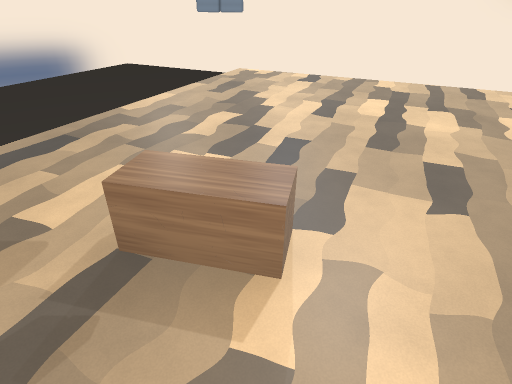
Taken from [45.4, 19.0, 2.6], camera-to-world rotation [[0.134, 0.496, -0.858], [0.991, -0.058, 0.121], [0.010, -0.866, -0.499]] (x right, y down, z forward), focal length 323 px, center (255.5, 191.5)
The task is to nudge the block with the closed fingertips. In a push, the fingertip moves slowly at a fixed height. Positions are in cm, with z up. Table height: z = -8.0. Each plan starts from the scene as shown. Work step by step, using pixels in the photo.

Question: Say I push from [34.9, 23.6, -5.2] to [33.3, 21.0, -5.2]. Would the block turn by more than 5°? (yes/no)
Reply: Center of mass: [207, 208]
Path: [330, 221] to [262, 205]
The line of the push goes through the center of mass.
That leaves almost no lever to turn it.
Answer: no

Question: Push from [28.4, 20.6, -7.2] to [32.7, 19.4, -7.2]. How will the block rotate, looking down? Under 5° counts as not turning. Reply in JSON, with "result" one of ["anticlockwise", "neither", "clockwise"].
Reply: Center of mass: [207, 208]
Path: [242, 191] to [227, 235]
Looking along the push, its line passes 1.1 cm left of the center of mass.
Pushing on the left turns it clockwise.
Answer: {"result": "clockwise"}
